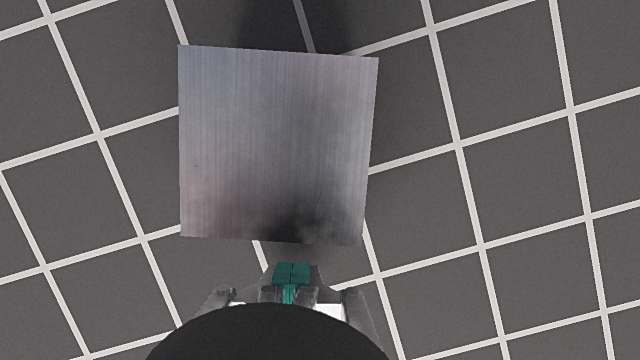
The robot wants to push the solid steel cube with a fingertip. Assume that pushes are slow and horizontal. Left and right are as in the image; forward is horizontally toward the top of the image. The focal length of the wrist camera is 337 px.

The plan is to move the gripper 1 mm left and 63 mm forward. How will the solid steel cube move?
It slides along with almost no turn.
